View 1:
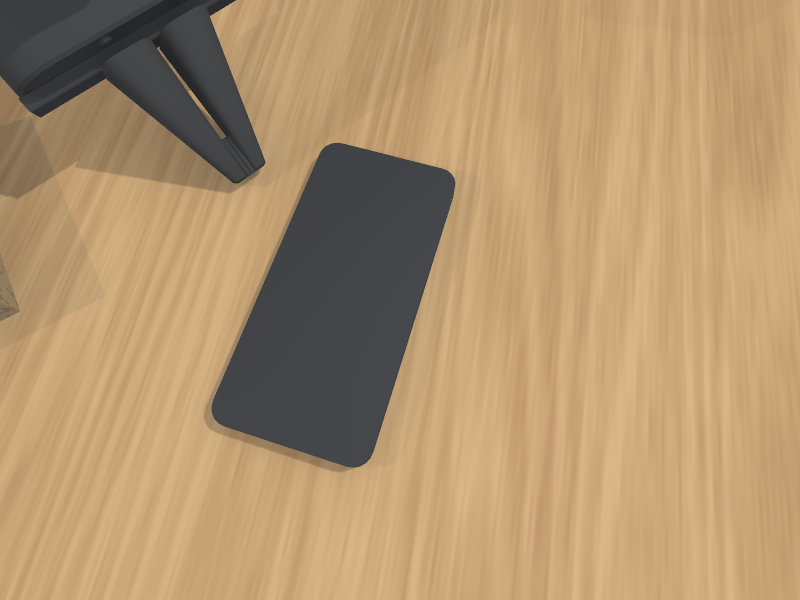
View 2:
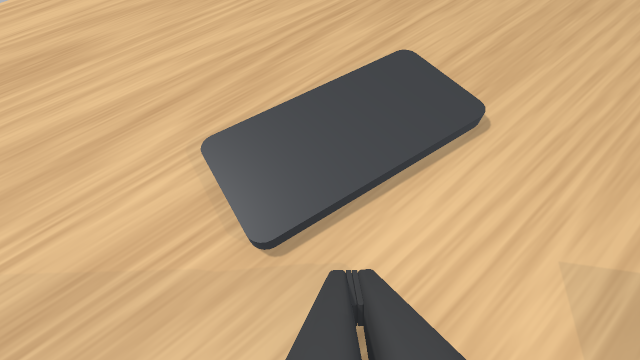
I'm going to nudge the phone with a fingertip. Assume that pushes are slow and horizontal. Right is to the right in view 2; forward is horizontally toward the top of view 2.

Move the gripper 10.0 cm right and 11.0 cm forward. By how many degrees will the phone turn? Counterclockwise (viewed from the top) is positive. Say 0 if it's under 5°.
0

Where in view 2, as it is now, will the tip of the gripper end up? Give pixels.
[516, 82]

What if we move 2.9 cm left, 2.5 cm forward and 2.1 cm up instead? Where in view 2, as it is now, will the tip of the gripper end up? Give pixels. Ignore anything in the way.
[273, 197]

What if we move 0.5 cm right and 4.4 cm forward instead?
[357, 182]
